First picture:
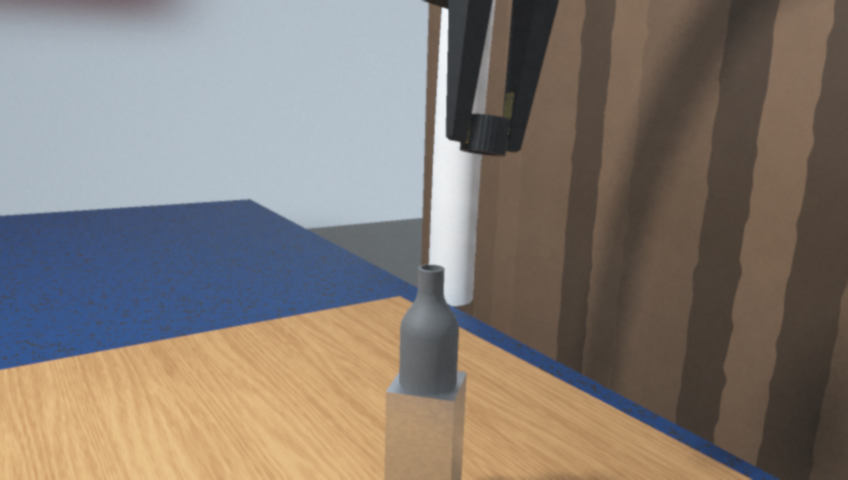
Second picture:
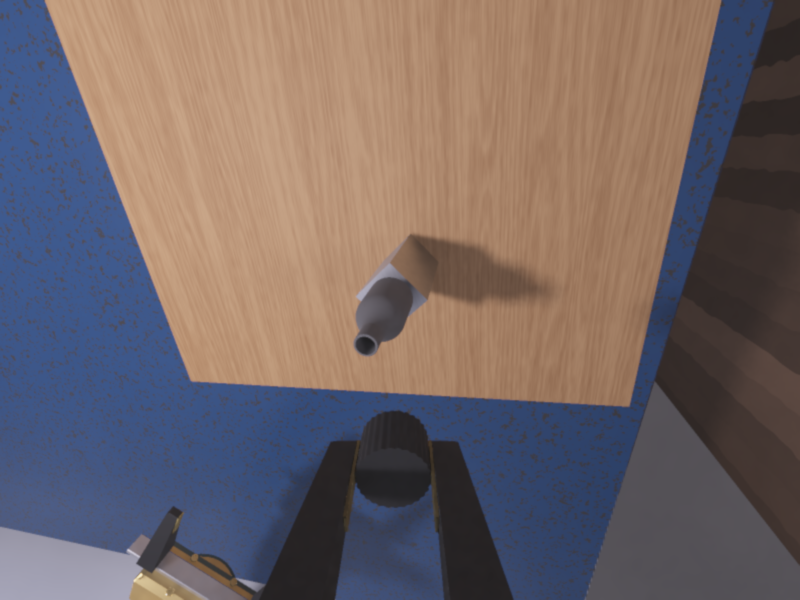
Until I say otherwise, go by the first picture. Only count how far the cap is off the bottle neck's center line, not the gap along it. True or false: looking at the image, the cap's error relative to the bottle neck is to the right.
True

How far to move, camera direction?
11 mm toward the camera.

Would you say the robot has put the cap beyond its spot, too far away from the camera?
Yes

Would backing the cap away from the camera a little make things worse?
Yes

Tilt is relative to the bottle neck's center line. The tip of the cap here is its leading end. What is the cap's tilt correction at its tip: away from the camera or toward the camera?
The tip needs 10° away from the camera.

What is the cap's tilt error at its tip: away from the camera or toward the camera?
The tip is off by 10° toward the camera.

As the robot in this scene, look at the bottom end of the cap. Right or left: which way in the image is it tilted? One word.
left

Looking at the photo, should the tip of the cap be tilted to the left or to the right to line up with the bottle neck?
To the right.
